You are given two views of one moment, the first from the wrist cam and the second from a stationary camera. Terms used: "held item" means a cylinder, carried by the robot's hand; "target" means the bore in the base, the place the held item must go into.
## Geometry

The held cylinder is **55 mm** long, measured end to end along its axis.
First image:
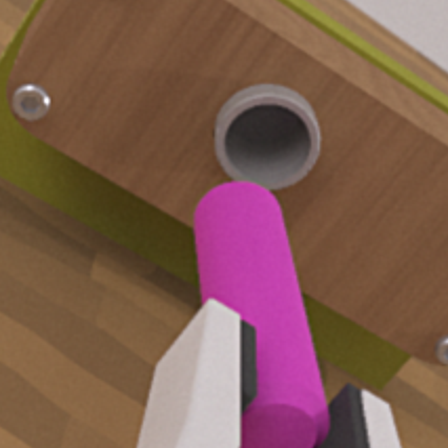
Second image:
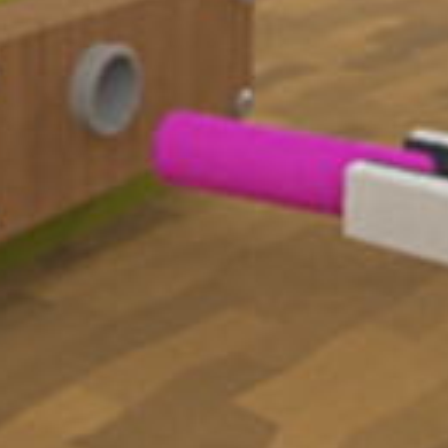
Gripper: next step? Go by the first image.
Swing the cylinder's rear end 3° to the left and 3° nearer to the camera, pivoting on its tip. Move the cylinder 6.2 mm to the right and 6.4 mm nearer to the camera. Then guide it straight in.
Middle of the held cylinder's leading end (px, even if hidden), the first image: [236, 214]
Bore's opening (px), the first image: [267, 144]
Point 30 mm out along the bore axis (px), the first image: [277, 227]
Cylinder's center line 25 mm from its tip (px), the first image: [251, 299]
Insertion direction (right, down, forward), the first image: [-0.03, -0.49, 0.87]
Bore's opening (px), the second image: [116, 91]
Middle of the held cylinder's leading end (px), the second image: [165, 146]
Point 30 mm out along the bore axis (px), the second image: [244, 116]
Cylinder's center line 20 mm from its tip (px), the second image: [255, 162]
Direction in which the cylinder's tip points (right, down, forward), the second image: [-0.91, -0.11, 0.40]
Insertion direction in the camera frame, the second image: [-0.88, -0.12, 0.47]
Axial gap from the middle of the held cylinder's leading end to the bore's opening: 12.4 mm
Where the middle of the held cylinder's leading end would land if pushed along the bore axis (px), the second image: [114, 135]
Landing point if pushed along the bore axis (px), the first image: [234, 181]
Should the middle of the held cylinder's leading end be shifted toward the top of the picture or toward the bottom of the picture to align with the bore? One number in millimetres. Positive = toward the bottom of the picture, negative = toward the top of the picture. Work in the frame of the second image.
-8.6
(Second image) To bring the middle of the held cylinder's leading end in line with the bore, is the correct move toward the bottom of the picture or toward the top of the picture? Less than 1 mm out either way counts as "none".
Up
